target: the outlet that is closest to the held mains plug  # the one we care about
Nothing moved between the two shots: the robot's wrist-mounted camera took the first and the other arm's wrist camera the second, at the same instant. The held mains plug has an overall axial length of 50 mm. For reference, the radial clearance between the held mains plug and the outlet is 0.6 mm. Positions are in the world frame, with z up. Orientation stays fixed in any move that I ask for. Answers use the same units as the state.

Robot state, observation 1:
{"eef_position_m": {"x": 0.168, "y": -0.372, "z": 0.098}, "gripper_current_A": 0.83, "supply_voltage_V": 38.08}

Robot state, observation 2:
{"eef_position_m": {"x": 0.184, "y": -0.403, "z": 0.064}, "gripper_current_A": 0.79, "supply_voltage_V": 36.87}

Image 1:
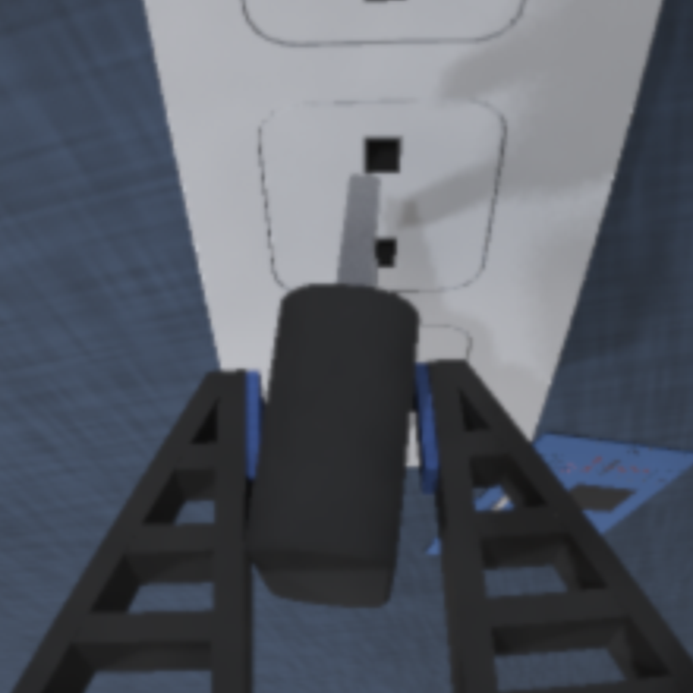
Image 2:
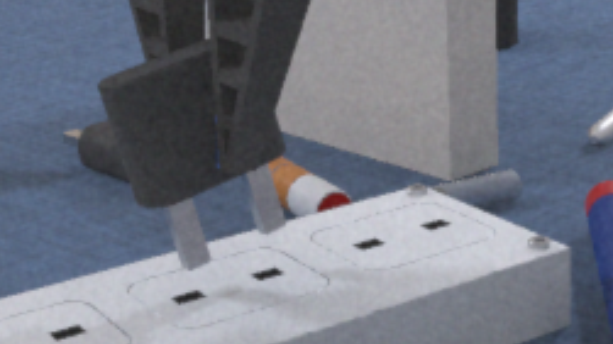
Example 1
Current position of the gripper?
{"x": 0.184, "y": -0.403, "z": 0.064}
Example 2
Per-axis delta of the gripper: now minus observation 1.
{"x": 0.016, "y": -0.031, "z": -0.034}
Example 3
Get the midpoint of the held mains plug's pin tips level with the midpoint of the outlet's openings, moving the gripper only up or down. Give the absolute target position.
{"x": 0.184, "y": -0.403, "z": 0.056}
